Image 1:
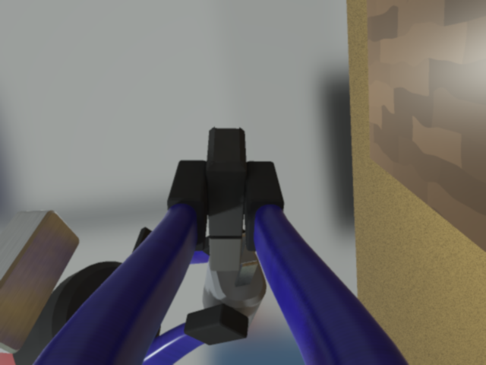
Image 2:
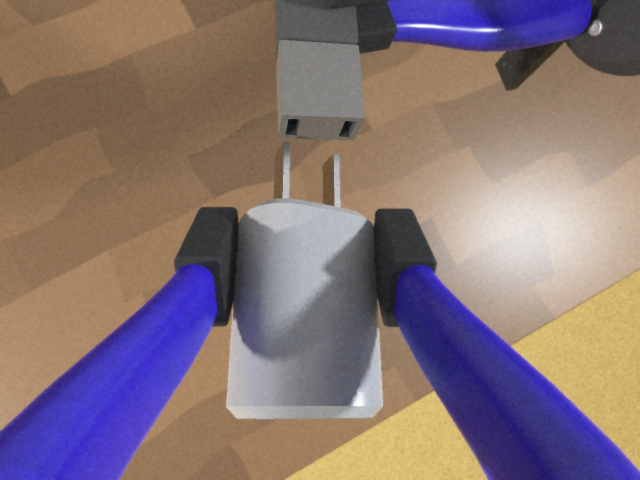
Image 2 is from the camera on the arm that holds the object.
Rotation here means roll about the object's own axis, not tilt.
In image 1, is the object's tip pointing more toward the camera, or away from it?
toward
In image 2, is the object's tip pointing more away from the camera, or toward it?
away
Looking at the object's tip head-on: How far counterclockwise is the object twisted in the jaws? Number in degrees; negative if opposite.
23
